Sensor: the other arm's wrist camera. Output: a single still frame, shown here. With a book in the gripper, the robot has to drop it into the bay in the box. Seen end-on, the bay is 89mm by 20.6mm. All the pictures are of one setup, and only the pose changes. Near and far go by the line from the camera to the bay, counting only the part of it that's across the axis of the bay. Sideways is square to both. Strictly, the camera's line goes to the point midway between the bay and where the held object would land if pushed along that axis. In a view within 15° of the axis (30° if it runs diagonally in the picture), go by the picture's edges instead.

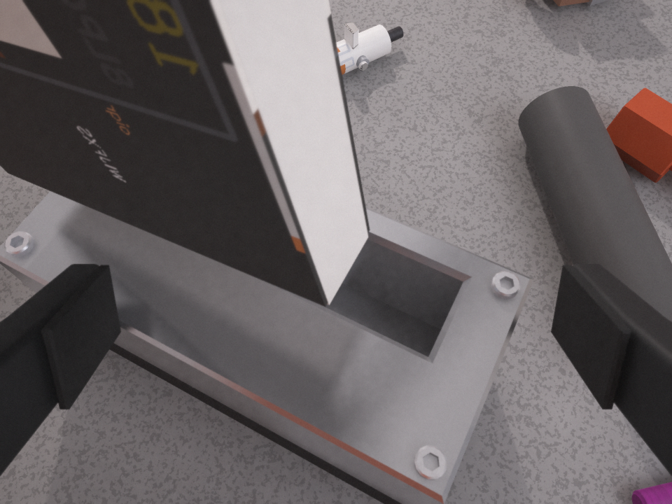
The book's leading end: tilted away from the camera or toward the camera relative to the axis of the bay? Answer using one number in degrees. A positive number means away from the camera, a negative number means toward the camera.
-7

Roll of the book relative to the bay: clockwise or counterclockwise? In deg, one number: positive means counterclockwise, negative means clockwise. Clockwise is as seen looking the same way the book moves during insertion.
0

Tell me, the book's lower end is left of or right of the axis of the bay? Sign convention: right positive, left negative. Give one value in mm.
-19.6

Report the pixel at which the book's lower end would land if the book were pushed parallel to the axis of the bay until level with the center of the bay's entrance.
(193, 242)

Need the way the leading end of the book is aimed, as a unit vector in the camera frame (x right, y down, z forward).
[0.15, 0.53, 0.84]

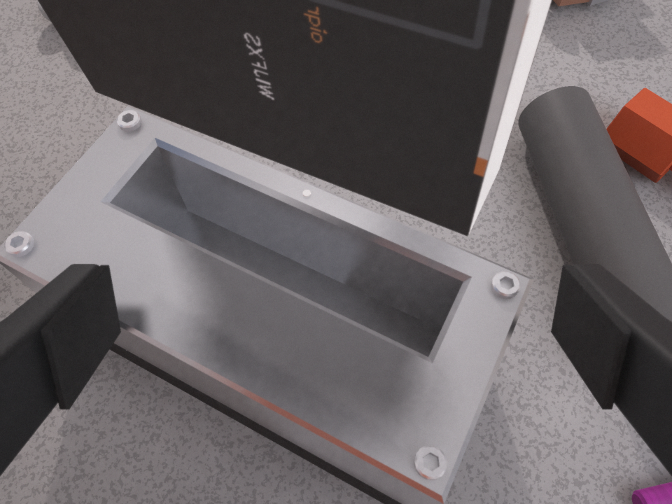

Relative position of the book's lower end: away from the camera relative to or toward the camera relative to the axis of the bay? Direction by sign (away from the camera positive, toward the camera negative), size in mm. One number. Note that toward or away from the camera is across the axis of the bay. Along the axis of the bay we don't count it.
+8.9

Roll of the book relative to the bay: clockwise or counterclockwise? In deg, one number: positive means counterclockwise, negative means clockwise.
0

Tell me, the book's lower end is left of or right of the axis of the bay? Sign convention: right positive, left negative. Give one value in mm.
+6.1

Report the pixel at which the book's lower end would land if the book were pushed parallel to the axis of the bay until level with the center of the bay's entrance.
(296, 203)

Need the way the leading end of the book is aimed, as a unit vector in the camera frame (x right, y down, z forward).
[0.07, 0.46, 0.88]

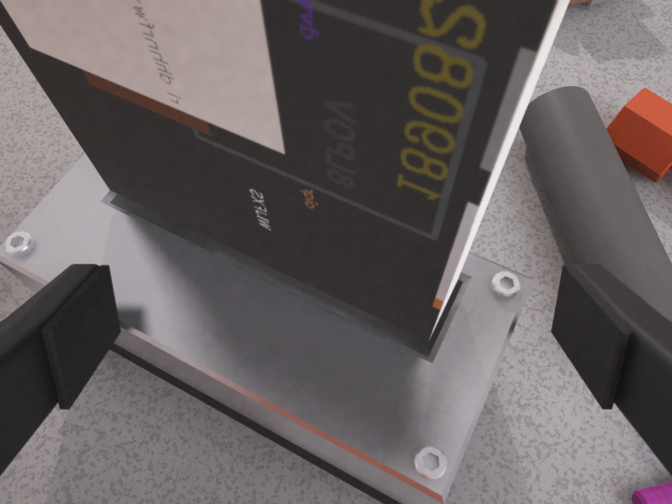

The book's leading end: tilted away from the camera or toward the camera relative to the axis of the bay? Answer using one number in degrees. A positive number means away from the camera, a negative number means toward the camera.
0

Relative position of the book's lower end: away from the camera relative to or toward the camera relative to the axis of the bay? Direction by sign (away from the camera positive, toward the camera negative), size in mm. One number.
0.0

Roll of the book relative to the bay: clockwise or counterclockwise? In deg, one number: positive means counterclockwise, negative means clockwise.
0

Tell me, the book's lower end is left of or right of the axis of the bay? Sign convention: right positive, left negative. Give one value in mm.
0.0

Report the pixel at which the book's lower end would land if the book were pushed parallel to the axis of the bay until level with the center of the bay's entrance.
(277, 237)

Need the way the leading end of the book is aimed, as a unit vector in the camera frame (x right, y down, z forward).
[0.02, 0.47, 0.88]

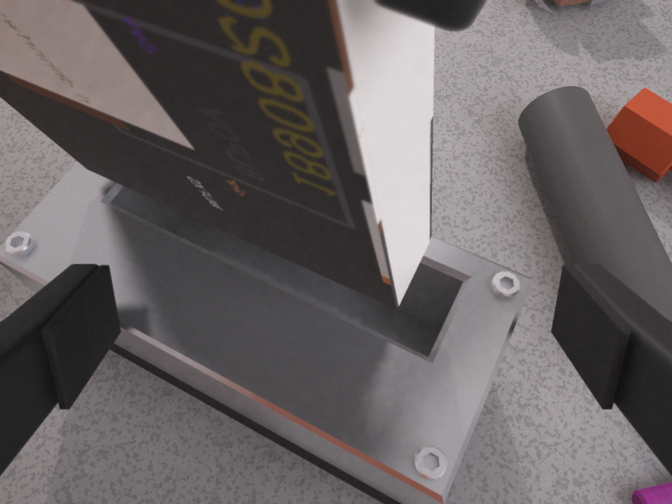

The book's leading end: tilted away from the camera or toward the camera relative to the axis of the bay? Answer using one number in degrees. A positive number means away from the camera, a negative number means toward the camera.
+6

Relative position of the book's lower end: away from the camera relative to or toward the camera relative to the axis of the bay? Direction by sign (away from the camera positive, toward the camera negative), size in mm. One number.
+7.3

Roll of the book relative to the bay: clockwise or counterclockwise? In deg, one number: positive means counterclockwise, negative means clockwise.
0

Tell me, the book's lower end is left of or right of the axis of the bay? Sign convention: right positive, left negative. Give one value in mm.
-4.9

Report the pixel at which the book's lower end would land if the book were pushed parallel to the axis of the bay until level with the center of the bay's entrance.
(252, 218)

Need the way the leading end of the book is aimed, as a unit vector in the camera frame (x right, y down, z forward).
[0.15, 0.33, 0.93]
